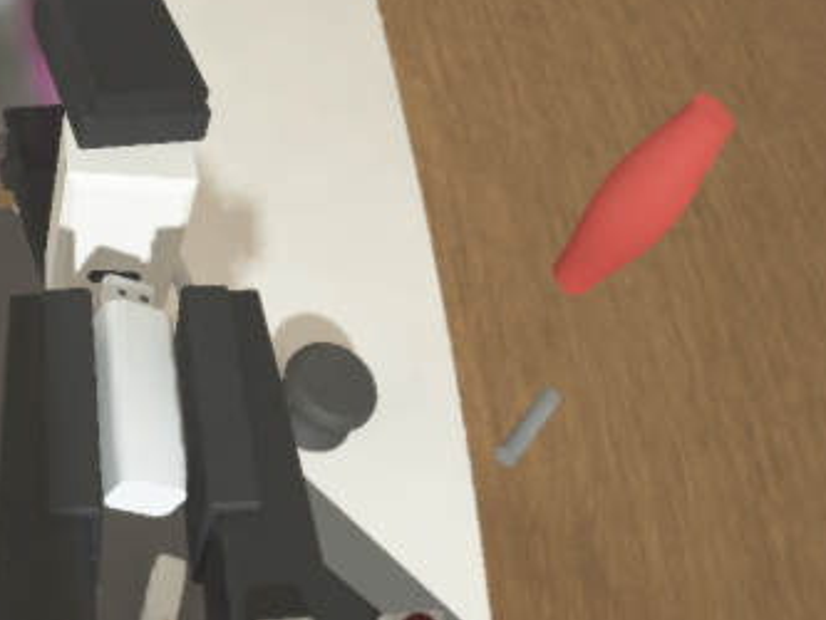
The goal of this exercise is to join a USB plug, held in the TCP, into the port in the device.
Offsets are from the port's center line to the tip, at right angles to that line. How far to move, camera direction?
11 mm away from the camera.
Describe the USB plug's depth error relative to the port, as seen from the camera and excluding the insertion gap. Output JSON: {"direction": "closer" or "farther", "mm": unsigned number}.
{"direction": "closer", "mm": 11}
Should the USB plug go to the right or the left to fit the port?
It should go to the left.
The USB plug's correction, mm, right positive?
-2 mm
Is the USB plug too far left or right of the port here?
right
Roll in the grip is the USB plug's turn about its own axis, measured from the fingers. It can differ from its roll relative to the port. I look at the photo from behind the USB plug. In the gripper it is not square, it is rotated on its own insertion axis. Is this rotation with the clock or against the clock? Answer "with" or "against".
with
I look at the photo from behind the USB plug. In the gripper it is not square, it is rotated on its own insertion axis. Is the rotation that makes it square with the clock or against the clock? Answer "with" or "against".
against
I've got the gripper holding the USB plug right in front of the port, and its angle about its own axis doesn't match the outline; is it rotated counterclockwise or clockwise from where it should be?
It's rotated 19.1° clockwise from where it should be.
